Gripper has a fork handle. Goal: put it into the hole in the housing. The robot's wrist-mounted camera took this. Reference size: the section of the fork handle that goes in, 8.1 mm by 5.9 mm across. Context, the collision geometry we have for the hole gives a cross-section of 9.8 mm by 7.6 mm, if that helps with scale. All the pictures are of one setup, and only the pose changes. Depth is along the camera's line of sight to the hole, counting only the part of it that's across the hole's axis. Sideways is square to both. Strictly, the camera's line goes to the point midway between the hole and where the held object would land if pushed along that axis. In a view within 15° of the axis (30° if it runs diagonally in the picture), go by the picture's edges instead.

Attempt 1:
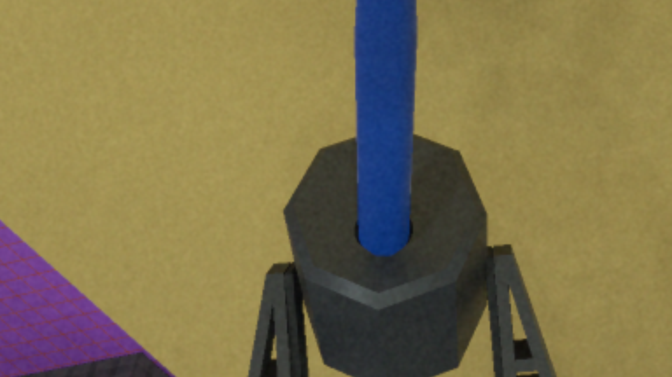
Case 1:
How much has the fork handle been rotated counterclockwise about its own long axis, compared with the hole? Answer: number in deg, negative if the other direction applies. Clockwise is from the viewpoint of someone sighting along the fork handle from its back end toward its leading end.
+1

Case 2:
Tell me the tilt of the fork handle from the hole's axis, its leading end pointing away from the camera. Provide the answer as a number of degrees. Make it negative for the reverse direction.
+2
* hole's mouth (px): (383, 229)
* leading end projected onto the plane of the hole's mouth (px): (384, 248)

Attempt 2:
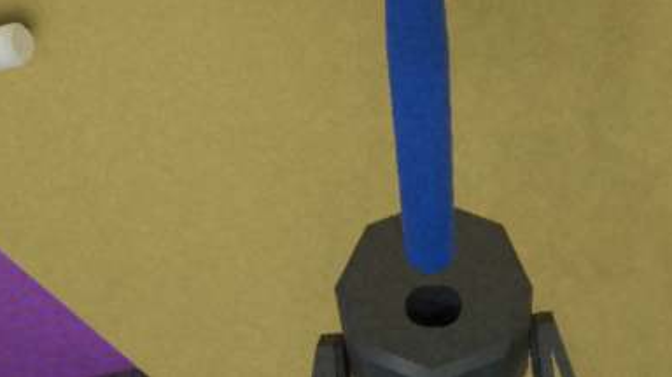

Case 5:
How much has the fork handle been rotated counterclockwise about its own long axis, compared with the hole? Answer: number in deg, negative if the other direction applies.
0

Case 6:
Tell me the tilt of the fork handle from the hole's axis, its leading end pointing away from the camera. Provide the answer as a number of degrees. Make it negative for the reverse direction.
0
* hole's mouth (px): (433, 306)
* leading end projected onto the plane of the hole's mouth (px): (433, 306)

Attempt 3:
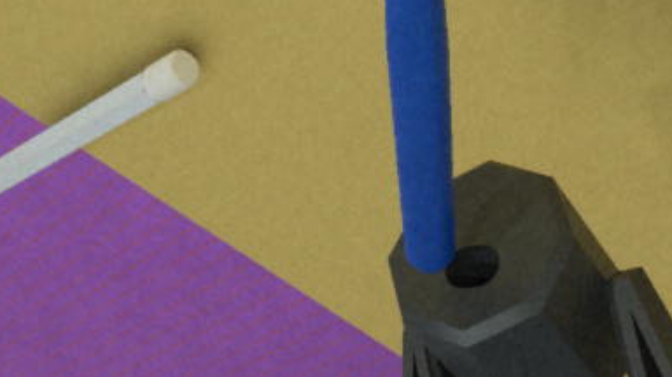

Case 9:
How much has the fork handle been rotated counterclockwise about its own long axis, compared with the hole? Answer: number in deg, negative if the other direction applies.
+7

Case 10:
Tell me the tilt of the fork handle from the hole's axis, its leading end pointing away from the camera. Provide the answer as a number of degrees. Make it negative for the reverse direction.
+17
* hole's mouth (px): (472, 266)
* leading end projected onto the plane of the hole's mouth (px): (445, 279)
